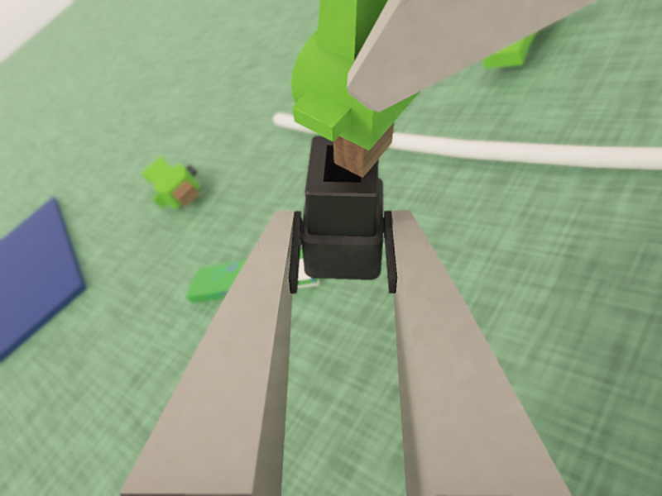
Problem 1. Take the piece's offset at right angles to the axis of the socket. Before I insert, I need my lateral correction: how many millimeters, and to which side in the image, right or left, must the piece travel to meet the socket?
4 mm, left
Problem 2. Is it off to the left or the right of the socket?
right
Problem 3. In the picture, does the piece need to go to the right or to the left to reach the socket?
It needs to go to the left.
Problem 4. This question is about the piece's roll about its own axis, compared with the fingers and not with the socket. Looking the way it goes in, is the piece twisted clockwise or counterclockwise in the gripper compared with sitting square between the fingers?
It's twisted clockwise in the gripper.
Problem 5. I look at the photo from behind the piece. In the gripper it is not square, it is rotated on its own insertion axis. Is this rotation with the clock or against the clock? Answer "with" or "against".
with
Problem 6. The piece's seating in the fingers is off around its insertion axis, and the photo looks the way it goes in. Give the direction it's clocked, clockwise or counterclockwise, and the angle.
clockwise, 32°
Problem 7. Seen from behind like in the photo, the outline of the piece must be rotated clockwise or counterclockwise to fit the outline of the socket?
counterclockwise
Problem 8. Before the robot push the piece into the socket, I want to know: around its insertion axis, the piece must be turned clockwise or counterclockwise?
Counterclockwise
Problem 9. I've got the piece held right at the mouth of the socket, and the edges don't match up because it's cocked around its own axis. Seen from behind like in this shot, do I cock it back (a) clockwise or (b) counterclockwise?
b
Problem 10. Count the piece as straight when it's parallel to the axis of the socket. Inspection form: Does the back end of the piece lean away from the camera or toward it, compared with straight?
The back end leans 9° toward the camera.
